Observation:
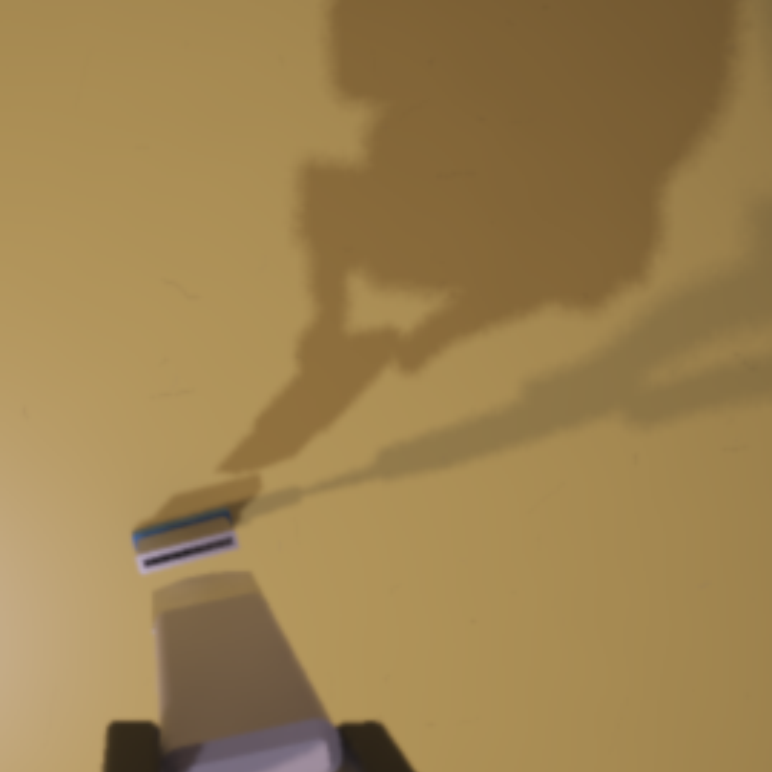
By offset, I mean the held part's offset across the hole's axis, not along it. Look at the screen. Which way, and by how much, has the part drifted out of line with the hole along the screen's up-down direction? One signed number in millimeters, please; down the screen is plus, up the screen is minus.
+1 mm
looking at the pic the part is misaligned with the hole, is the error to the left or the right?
to the right
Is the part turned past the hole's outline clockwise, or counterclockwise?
clockwise
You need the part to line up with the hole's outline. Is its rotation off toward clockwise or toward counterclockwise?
It's off toward clockwise.
